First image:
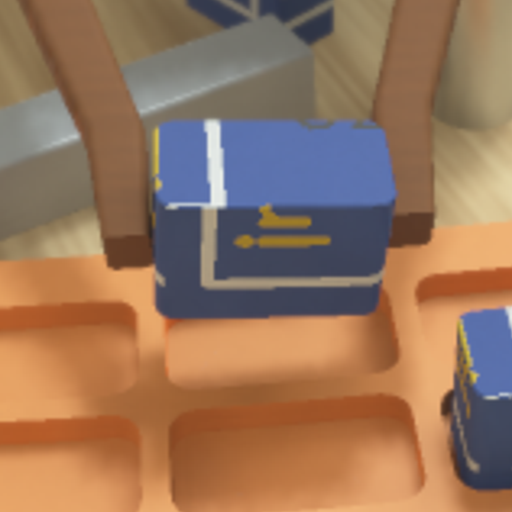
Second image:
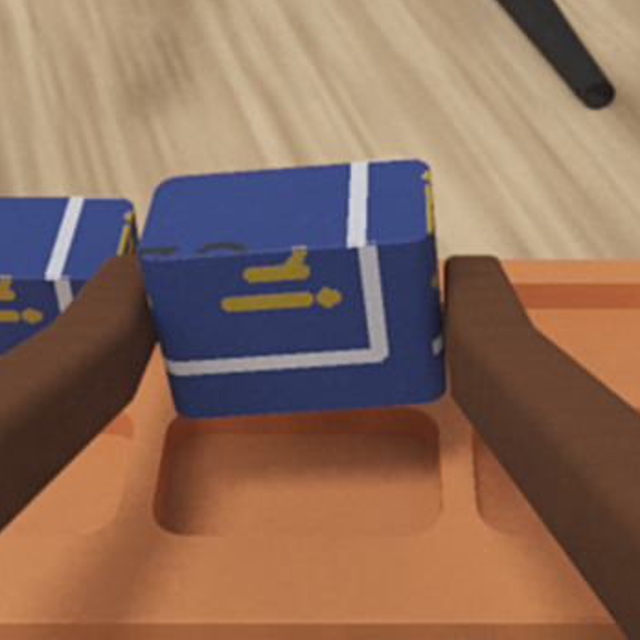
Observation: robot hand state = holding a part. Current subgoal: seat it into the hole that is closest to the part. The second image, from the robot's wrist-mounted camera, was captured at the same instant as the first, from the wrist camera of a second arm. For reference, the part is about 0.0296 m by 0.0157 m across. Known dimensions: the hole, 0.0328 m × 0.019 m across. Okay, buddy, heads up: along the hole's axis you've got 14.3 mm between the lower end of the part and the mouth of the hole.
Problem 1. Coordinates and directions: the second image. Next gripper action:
Tilt the part's back end 5° to the right and 6° toward the viewer, pivoting on its leading end. Move the part 2.1 mm to the left and 2.5 mm toward the viewer. Then guide it straight in.
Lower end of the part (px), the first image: (264, 274)
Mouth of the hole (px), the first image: (280, 333)
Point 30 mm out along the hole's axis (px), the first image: (271, 171)
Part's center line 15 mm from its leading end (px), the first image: (270, 196)
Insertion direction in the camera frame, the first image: [0.01, 0.83, 0.56]
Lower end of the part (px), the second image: (312, 364)
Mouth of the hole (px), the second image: (300, 468)
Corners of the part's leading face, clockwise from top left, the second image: (190, 329), (443, 312), (448, 403), (171, 422)
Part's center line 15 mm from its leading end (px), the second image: (295, 254)
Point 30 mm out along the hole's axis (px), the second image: (288, 274)
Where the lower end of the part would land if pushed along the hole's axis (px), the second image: (316, 450)
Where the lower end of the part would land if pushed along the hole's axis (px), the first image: (268, 347)
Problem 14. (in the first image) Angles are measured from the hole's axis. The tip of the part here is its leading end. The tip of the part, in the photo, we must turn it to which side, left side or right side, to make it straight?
right
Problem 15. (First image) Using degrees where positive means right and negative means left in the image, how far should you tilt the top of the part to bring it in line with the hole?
-5°
